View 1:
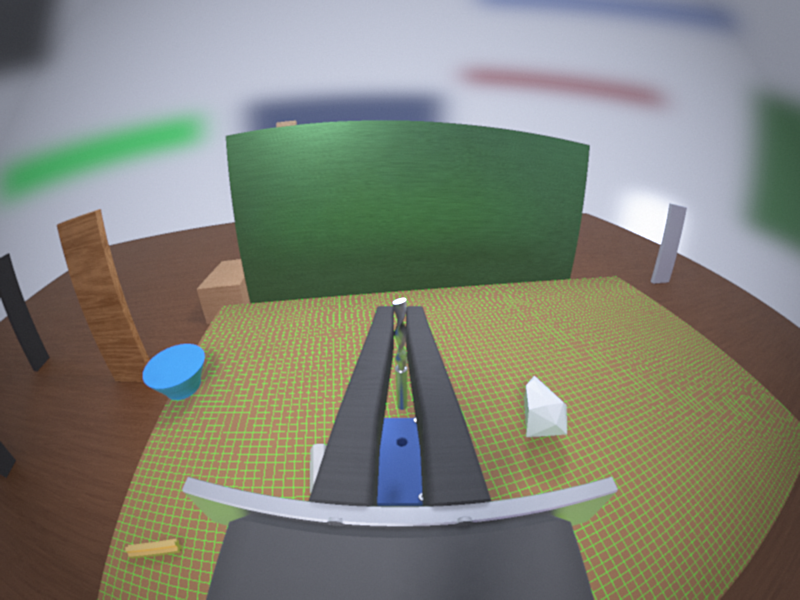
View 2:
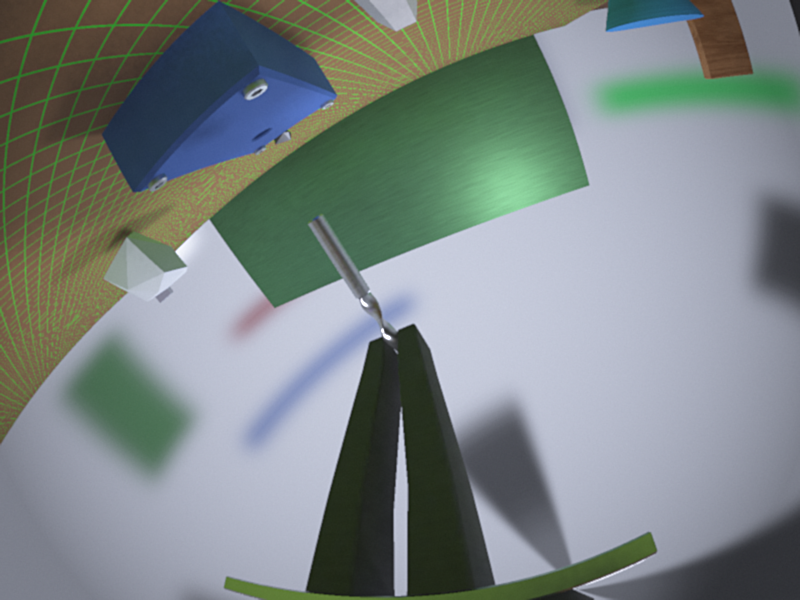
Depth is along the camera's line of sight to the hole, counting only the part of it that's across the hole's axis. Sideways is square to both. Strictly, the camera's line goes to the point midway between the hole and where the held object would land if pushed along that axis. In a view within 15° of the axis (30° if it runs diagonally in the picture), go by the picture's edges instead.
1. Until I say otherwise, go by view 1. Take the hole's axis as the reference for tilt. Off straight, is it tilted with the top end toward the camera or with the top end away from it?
Top toward
